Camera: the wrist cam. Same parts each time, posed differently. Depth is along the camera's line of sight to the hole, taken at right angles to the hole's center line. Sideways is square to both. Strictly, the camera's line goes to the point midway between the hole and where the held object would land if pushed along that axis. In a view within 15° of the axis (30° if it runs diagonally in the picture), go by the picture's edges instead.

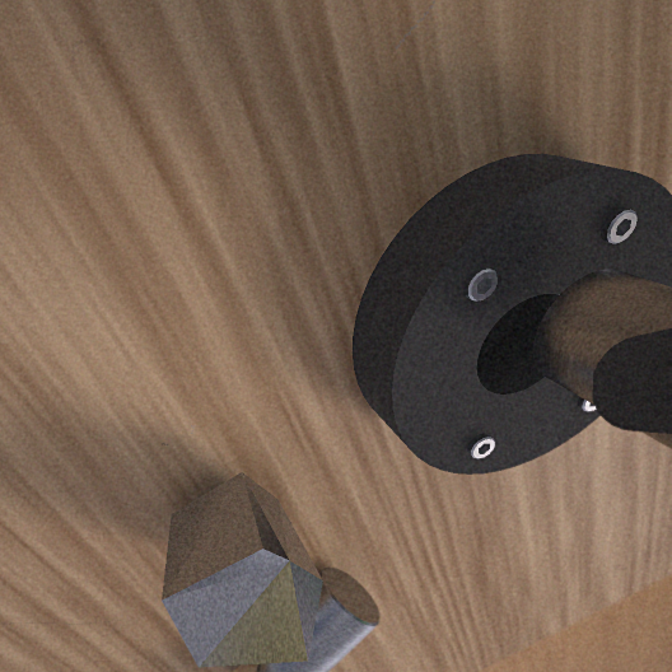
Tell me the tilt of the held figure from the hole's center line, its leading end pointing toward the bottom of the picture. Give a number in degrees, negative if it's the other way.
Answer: 3

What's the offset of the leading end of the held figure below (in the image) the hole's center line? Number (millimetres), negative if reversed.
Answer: -7.1
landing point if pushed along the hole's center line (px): (544, 307)

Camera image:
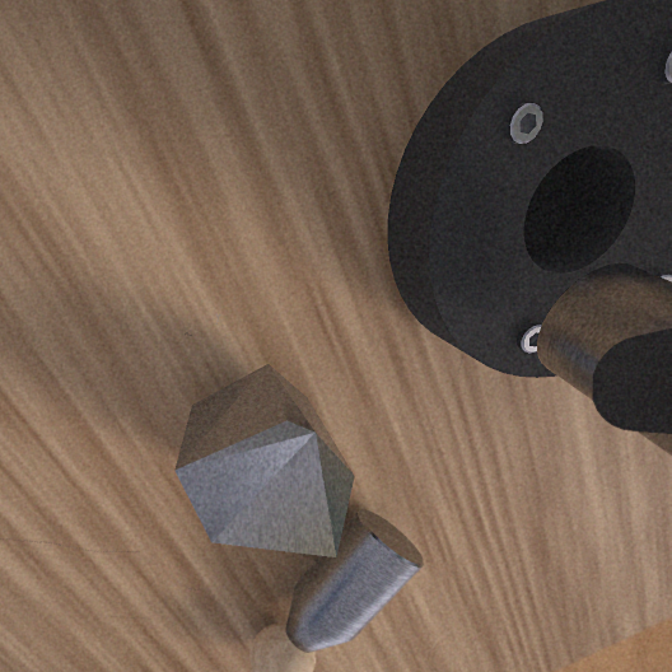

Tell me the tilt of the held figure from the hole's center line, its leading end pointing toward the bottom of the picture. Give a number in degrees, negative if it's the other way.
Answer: -7

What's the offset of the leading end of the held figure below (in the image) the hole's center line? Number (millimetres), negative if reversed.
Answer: 15.1

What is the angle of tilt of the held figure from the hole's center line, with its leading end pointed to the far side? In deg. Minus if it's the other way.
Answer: -6
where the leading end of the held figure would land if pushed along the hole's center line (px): (540, 301)

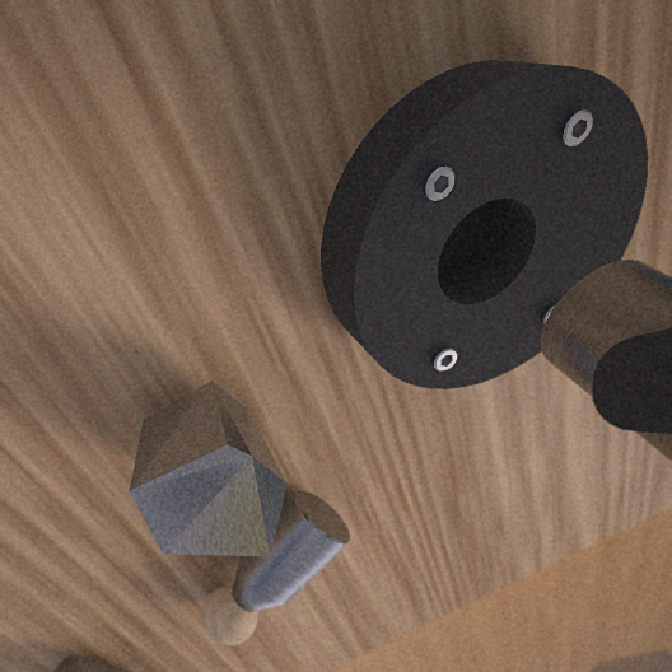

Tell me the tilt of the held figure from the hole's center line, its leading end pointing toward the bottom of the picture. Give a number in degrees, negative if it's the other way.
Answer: -4

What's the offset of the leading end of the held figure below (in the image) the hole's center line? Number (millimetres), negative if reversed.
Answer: 0.3

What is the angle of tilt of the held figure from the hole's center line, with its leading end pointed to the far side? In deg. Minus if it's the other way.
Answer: 1
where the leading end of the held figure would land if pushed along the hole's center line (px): (504, 266)

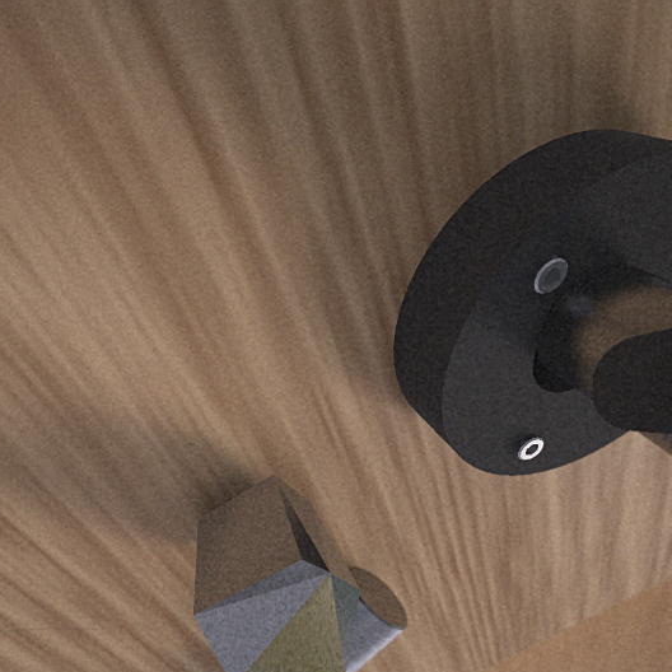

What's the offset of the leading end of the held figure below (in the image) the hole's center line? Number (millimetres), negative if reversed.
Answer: -3.0

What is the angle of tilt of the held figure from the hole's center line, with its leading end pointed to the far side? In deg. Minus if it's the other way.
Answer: 1
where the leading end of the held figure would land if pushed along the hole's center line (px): (585, 318)

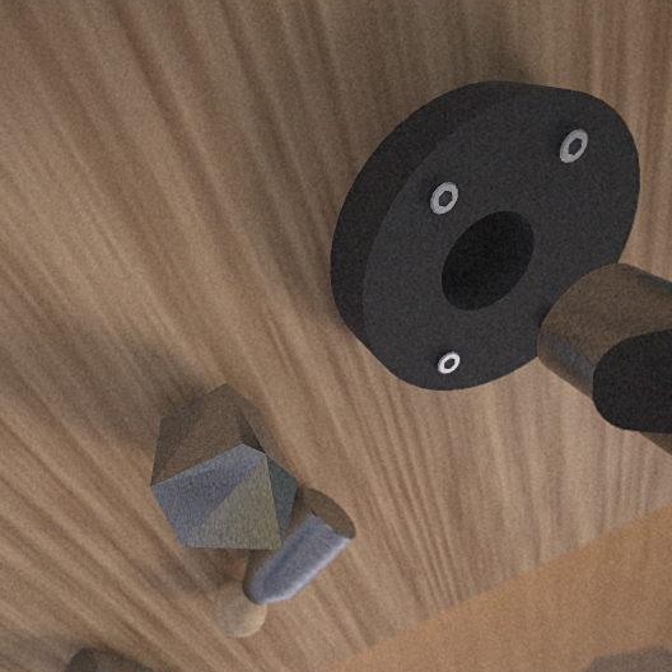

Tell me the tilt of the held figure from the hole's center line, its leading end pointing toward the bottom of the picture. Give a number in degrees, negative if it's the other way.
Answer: 0

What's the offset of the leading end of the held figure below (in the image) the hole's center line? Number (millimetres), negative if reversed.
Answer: 0.0

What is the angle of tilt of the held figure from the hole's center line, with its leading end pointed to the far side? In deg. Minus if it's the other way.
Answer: 0
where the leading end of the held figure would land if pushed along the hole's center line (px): (487, 263)

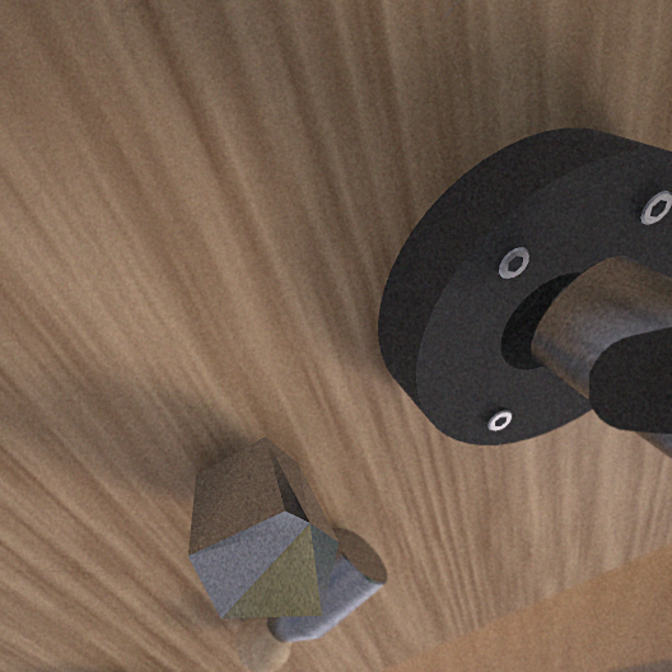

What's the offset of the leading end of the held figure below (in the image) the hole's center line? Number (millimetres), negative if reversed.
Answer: -4.0

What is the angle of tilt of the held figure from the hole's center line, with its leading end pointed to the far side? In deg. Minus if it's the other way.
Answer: -12
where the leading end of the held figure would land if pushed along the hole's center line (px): (531, 280)

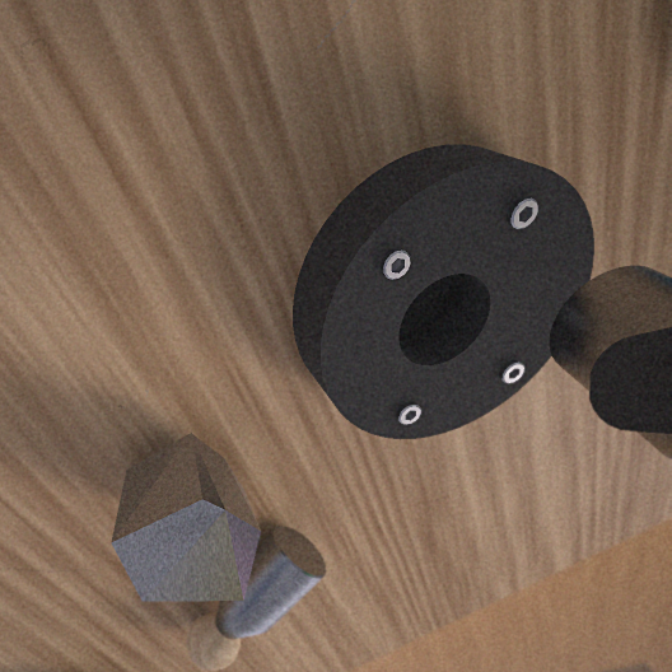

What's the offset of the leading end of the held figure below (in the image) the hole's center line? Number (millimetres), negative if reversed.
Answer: -14.6

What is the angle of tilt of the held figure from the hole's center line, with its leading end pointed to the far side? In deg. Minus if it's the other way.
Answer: 10
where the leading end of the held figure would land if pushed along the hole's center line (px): (514, 270)

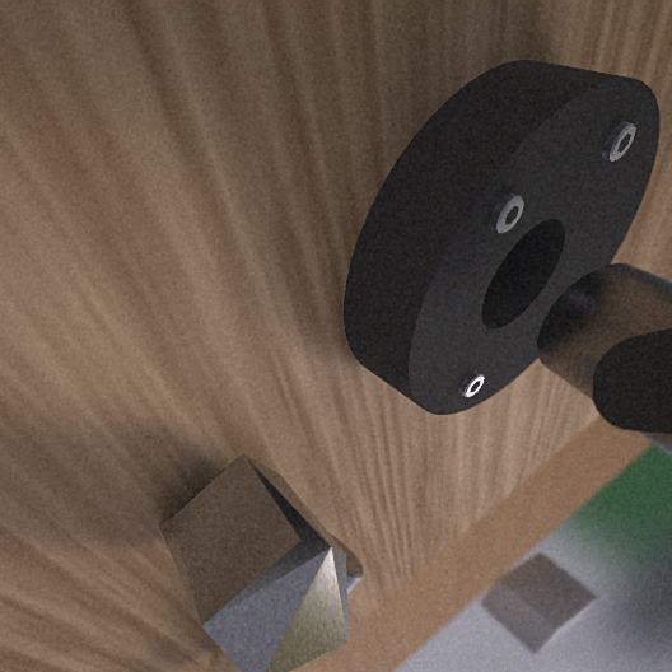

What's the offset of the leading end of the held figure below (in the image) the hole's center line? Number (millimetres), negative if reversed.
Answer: 1.7

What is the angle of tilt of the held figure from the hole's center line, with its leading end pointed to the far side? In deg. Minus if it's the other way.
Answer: 19
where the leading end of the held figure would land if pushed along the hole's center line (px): (518, 286)
